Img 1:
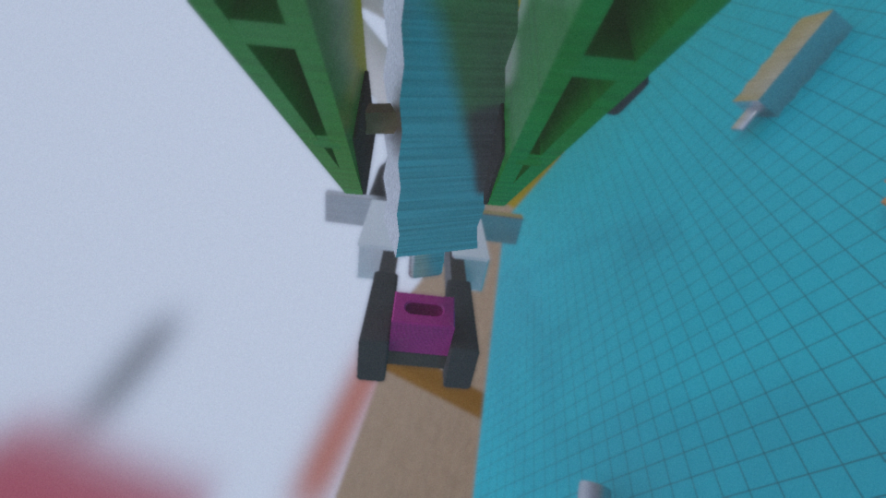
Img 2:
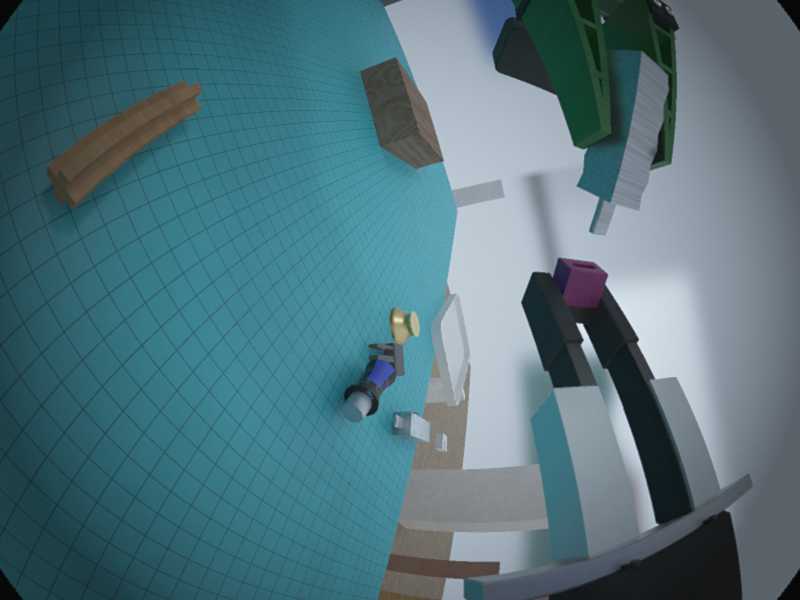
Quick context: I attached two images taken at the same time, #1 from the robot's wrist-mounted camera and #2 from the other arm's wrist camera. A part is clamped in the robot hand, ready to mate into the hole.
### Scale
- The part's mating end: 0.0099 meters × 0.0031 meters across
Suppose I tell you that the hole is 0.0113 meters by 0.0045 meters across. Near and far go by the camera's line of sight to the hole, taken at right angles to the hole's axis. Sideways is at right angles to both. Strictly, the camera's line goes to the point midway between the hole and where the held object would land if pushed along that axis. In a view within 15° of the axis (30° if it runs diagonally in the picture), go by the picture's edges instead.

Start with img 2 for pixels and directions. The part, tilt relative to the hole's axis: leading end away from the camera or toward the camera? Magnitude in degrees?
1.4° away

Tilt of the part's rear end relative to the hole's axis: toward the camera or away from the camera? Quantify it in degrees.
1.4° toward

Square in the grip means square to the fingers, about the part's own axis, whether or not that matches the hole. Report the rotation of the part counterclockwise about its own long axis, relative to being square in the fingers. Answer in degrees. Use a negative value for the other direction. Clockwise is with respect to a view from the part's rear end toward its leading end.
16.8

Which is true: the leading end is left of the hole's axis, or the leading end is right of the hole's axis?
right

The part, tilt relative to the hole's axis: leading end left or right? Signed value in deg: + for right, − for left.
-5.1

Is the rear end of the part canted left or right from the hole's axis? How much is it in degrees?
5.1° right

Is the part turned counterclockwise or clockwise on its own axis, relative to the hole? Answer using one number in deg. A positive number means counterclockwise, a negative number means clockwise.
16.8

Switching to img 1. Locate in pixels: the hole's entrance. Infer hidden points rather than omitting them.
(424, 308)

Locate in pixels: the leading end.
(425, 273)

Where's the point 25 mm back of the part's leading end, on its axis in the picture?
(432, 196)

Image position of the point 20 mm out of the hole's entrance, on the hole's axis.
(433, 261)

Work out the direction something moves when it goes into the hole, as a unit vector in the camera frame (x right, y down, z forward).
[-0.15, 0.73, 0.66]

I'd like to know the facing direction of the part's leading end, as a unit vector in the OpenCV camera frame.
[-0.09, 0.79, 0.61]

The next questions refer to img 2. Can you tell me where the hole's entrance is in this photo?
(583, 265)

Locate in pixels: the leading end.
(597, 233)

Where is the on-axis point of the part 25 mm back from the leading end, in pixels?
(616, 170)

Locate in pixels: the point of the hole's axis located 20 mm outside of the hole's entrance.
(596, 216)

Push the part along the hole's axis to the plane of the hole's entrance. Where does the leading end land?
(587, 266)

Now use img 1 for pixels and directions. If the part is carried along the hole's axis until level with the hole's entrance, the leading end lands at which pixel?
(420, 305)

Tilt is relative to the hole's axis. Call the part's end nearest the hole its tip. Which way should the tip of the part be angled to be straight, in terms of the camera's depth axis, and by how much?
Away from the camera, 3.9°

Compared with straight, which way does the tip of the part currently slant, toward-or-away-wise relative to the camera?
Toward the camera
